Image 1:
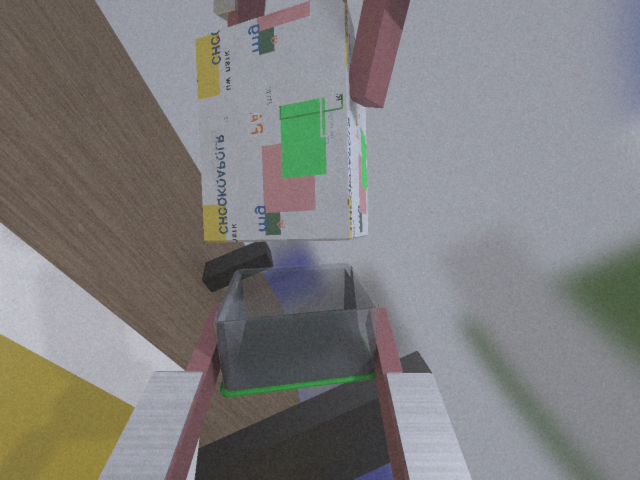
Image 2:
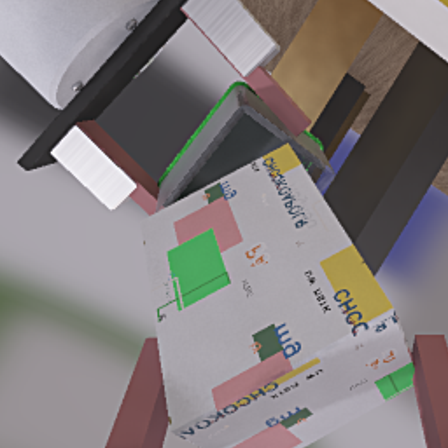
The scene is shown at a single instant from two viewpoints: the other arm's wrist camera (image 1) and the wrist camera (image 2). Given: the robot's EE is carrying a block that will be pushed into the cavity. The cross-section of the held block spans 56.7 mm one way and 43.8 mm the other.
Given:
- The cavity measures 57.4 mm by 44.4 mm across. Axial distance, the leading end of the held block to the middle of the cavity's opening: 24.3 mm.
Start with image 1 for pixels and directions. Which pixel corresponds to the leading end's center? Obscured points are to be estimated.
(295, 239)

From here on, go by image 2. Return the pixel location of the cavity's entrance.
(246, 196)

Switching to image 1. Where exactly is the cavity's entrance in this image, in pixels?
(296, 286)

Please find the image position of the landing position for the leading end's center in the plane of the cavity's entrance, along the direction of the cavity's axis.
(297, 290)

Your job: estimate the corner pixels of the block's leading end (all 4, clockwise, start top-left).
(207, 242), (264, 238), (366, 236), (347, 240)

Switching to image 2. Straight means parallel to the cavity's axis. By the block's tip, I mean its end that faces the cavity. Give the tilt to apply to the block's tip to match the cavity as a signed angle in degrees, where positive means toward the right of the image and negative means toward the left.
+9°

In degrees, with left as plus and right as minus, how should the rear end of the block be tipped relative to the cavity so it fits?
+9°

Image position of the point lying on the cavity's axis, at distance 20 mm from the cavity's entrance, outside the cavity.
(249, 220)

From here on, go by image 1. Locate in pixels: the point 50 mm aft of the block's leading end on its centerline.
(291, 121)

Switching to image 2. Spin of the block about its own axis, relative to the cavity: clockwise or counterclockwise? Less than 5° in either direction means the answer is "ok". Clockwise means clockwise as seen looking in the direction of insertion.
clockwise

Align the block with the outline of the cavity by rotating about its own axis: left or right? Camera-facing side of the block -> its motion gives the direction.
left

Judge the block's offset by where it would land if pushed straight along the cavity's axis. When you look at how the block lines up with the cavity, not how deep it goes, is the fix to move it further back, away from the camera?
Yes

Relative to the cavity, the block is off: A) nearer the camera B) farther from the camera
A

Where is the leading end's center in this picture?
(241, 220)

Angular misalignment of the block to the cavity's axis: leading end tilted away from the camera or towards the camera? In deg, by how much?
towards, 11°

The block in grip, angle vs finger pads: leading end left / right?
left

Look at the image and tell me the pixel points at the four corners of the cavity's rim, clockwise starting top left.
(245, 113), (327, 175), (247, 265), (162, 219)

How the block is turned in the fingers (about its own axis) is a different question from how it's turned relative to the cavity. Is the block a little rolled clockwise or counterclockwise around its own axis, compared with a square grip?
counterclockwise

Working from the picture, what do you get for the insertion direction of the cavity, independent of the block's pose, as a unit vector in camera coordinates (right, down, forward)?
[-0.21, -0.51, 0.84]

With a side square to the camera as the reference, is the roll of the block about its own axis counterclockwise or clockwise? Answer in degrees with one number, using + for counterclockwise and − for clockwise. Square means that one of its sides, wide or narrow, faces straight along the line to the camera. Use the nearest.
9

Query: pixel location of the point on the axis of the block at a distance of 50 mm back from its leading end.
(282, 323)

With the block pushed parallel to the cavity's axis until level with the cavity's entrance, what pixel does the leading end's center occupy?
(238, 191)
